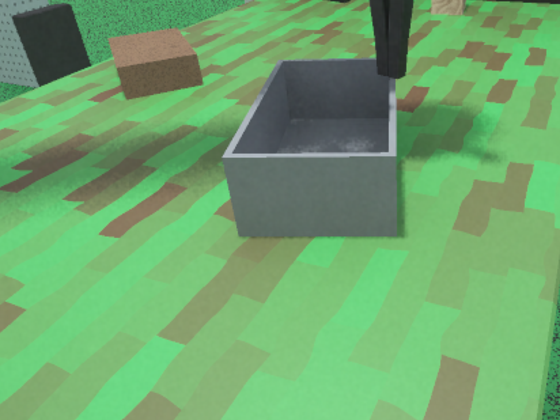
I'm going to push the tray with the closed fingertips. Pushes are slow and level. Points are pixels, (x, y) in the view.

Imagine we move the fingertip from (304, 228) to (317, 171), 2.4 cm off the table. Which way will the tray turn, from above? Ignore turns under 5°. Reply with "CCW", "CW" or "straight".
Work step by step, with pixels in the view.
In the view, it goes mostly up.
The center of mass is at (328, 142). Projected to the push's height, it's at (328, 135).
The push's line passes through the center of mass.
Pushing up, through the center of mass, slides it with almost no turn.
Answer: straight
